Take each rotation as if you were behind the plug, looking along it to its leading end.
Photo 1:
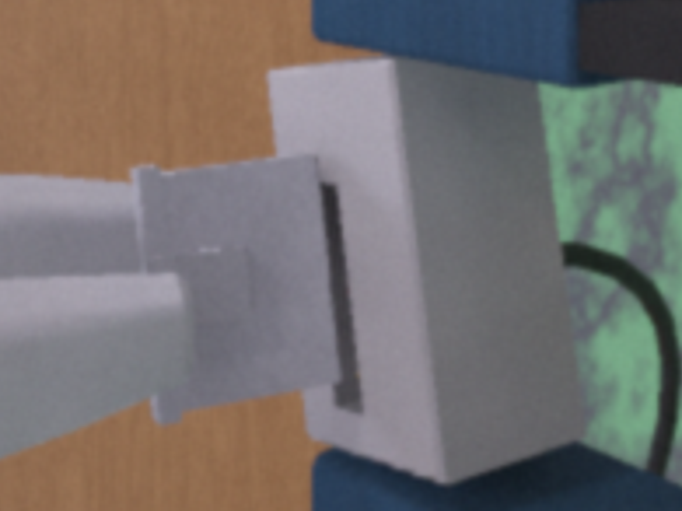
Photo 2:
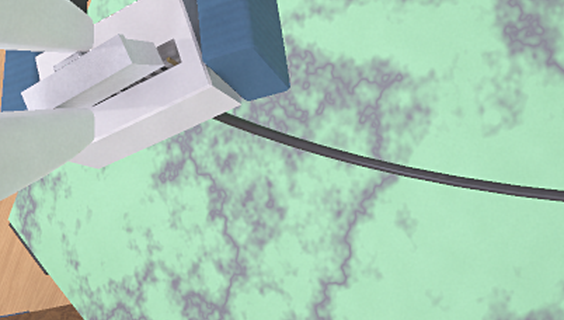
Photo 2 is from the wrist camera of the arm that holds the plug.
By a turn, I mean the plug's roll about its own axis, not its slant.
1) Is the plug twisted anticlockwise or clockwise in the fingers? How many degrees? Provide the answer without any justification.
anticlockwise, 26°
